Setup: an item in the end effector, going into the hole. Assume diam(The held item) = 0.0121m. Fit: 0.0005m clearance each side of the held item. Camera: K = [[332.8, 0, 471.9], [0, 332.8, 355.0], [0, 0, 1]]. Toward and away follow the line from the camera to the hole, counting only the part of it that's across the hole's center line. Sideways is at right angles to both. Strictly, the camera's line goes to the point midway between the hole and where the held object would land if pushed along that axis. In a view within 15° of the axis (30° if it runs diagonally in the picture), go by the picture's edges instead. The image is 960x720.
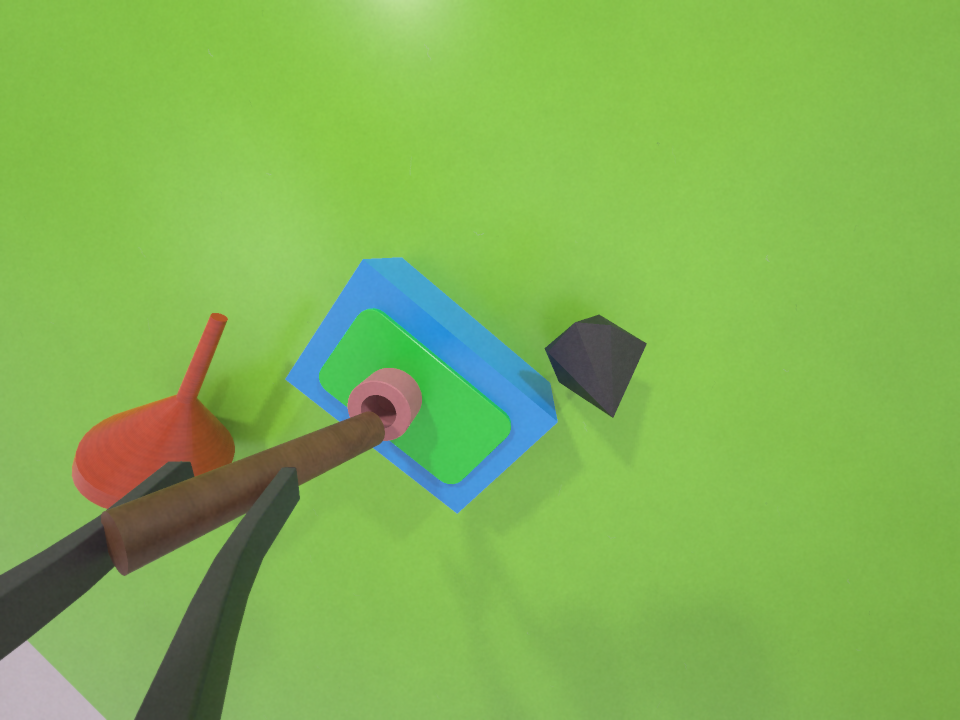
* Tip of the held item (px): (371, 428)
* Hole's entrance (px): (378, 412)
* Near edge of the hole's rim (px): (389, 400)
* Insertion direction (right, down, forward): [0.15, -0.30, 0.94]
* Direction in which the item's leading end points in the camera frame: [0.48, -0.14, 0.86]
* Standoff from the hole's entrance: 5.8 mm
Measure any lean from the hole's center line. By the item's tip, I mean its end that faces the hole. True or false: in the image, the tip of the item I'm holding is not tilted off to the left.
True
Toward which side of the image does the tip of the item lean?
Right
